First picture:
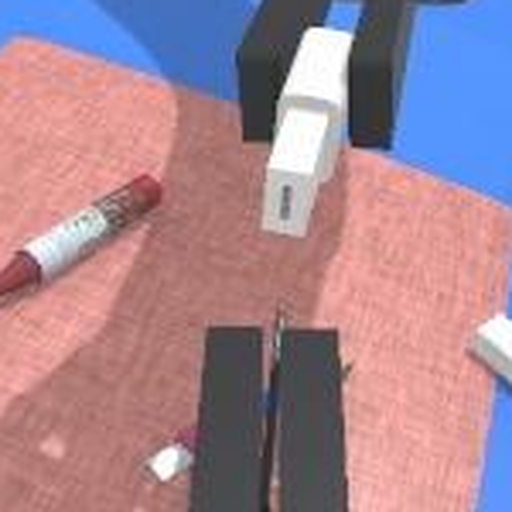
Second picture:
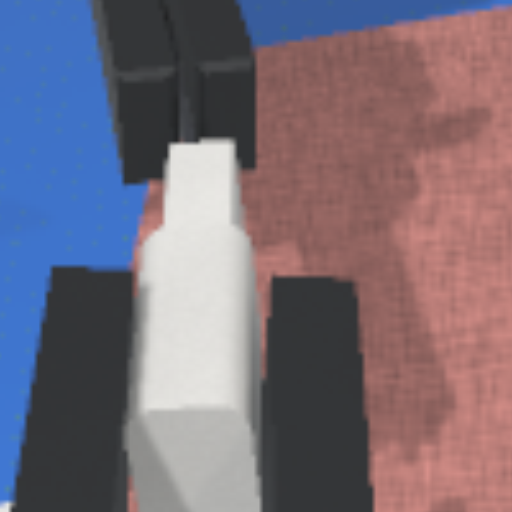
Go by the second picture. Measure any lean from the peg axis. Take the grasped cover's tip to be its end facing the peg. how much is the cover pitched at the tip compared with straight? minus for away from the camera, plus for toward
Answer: +6°

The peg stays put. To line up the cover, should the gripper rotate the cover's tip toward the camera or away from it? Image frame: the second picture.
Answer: Rotate the tip 6° away from the camera.

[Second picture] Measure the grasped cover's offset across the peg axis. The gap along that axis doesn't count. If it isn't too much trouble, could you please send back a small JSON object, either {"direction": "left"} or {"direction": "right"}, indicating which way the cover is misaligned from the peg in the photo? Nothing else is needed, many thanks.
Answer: {"direction": "right"}

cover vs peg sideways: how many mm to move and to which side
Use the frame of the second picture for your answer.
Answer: 1.3 mm, left

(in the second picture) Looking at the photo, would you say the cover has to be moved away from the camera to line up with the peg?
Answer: Yes

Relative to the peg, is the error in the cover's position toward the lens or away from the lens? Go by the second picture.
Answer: Toward the lens

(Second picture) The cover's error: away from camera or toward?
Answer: Toward the camera.

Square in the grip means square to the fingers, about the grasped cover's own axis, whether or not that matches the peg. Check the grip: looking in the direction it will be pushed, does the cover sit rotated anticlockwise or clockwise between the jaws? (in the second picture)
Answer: It sits rotated anticlockwise between the jaws.

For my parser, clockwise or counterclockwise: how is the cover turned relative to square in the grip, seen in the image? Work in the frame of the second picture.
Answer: counterclockwise

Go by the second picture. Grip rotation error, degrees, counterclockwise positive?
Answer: +8°

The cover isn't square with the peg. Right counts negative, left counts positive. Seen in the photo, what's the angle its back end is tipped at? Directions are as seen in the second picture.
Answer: 7°

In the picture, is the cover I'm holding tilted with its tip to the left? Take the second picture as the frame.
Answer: No
